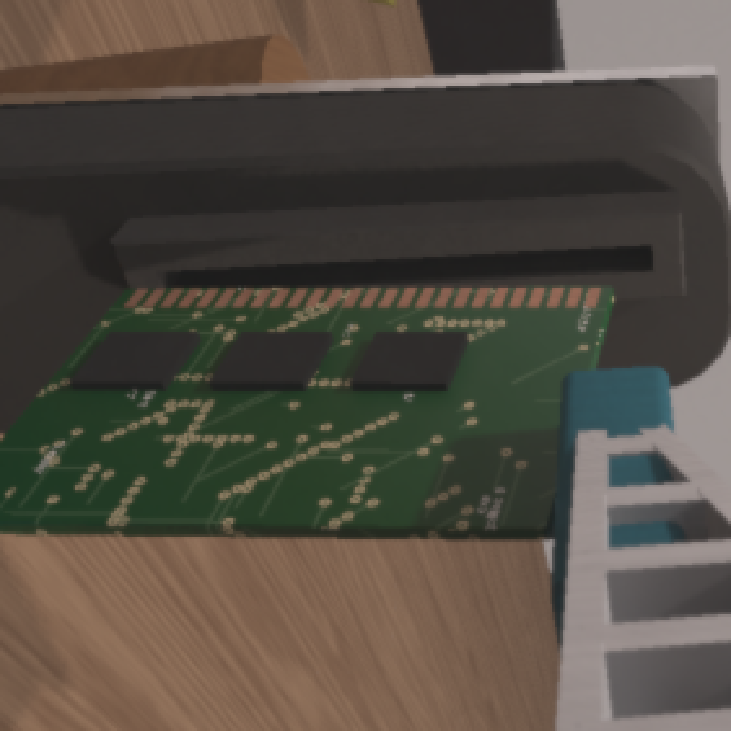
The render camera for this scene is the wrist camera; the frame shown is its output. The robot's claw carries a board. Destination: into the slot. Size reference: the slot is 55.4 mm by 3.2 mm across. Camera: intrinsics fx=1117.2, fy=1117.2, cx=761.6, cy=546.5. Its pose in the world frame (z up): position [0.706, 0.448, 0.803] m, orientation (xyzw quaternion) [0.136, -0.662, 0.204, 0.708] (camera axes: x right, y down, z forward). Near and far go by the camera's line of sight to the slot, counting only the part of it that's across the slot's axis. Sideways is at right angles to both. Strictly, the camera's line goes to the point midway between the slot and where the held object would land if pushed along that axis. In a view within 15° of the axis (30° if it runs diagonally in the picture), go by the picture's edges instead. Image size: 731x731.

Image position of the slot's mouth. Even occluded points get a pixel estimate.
[410, 271]

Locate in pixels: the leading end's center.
[368, 293]

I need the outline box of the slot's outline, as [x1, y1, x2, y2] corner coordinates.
[154, 244, 653, 298]

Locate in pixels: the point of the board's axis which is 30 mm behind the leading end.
[266, 477]

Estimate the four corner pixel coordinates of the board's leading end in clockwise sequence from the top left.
[133, 287], [606, 285], [608, 298], [139, 300]

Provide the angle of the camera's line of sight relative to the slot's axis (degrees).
26°

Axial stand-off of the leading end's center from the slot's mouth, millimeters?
7.6 mm

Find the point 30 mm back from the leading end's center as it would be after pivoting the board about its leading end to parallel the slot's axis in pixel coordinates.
[313, 442]

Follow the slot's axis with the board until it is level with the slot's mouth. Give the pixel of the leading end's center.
[379, 263]

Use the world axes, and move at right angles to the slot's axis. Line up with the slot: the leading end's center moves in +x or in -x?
-x

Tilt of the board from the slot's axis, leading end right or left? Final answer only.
right

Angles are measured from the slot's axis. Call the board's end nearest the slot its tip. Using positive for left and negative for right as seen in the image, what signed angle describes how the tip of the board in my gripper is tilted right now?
-5°

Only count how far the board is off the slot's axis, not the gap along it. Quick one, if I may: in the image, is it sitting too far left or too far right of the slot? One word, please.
left

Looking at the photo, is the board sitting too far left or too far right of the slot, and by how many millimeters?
Too far left, 3.5 mm

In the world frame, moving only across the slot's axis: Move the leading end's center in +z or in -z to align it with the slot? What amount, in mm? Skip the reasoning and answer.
+z, 3.3 mm

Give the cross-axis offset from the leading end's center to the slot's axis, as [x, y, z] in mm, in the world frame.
[-1.0, 0.4, 3.3]

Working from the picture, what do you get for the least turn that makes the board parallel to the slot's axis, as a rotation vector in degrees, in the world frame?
[9, -4, -7]

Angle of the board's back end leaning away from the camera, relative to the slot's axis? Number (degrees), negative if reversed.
+11

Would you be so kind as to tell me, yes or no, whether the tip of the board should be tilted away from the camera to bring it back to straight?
Yes

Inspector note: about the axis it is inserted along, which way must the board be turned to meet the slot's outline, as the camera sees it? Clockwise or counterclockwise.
clockwise

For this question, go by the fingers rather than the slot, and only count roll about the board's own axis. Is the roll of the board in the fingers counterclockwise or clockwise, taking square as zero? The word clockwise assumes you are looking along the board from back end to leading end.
counterclockwise

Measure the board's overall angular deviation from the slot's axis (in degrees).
12°
